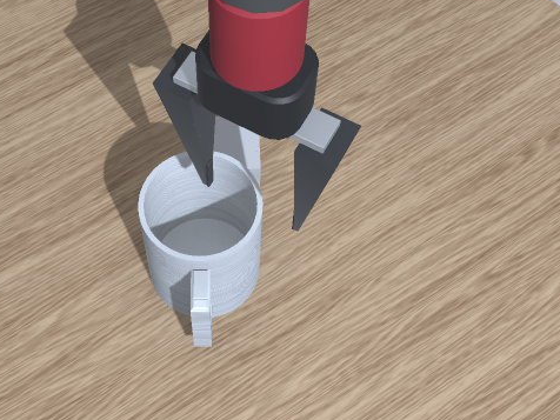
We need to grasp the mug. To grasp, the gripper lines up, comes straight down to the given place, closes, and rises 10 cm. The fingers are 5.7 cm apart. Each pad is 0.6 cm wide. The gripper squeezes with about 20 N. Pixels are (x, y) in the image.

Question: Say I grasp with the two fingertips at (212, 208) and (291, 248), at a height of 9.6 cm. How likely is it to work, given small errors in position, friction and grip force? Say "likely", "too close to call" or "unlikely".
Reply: too close to call
